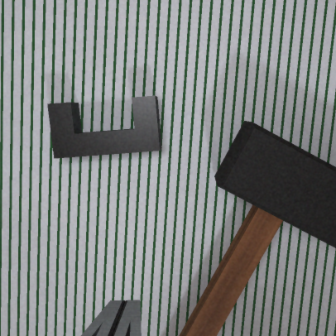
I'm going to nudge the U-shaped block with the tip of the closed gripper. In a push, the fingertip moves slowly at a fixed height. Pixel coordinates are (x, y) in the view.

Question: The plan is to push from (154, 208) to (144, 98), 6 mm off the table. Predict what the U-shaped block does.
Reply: It slides, and turns counterclockwise by about 45° (seen from above).
